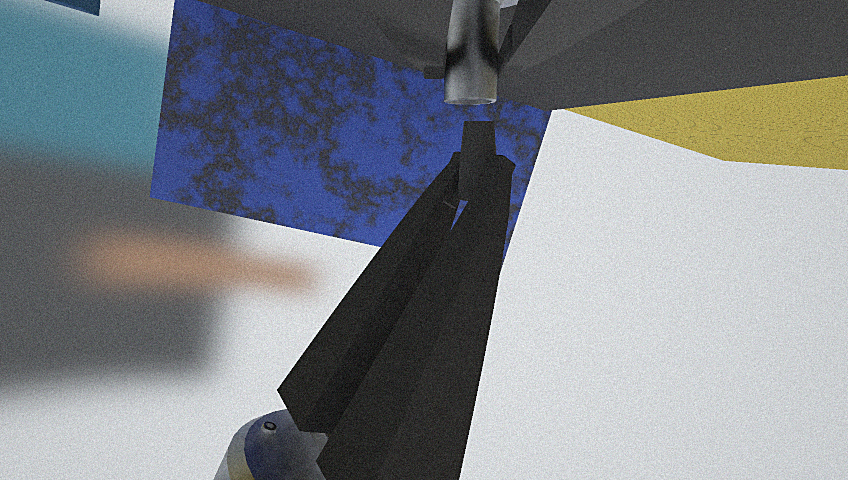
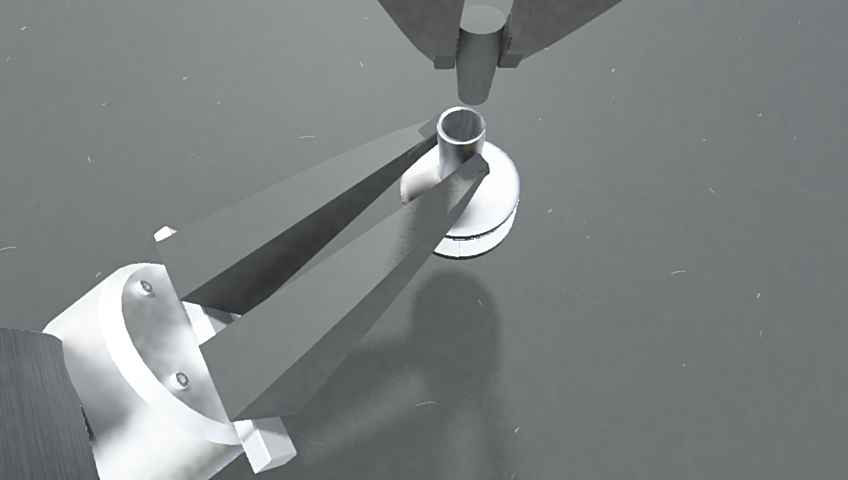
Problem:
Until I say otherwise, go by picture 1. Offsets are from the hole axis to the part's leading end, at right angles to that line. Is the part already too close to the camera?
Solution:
No
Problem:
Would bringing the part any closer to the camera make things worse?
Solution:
No
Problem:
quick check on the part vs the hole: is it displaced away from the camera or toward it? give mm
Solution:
away from the camera, 8 mm
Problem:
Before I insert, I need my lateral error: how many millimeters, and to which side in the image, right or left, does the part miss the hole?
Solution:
3 mm, right
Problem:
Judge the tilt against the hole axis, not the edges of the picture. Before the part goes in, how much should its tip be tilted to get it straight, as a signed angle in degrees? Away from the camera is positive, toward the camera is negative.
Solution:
+3°
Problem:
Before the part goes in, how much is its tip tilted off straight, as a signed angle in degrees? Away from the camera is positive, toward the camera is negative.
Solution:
-3°
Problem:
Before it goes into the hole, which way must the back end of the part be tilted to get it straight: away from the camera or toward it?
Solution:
The back end must be tilted 3° toward the camera.
